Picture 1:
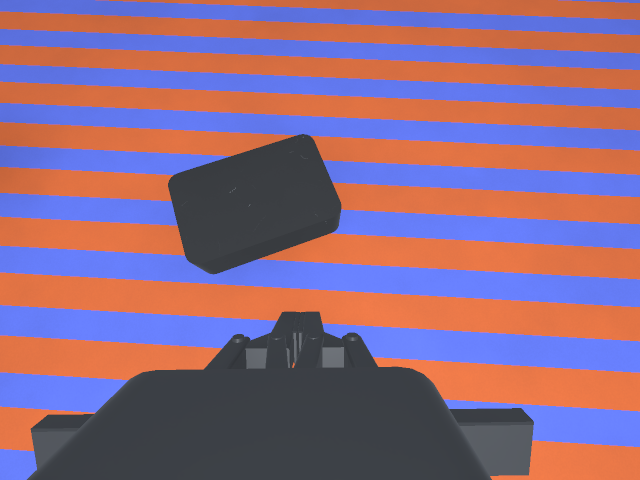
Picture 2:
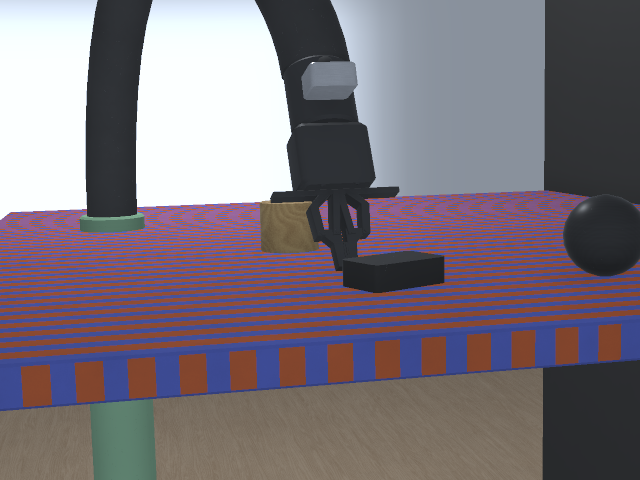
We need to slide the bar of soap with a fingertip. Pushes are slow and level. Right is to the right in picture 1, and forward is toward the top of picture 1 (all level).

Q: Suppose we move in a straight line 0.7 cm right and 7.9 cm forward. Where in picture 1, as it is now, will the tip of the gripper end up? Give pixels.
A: [315, 183]

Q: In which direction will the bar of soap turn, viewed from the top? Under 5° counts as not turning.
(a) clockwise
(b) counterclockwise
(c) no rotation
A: b

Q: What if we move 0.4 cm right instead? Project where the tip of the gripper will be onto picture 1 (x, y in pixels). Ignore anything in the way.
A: [308, 325]

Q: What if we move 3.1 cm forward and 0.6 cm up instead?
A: [301, 261]
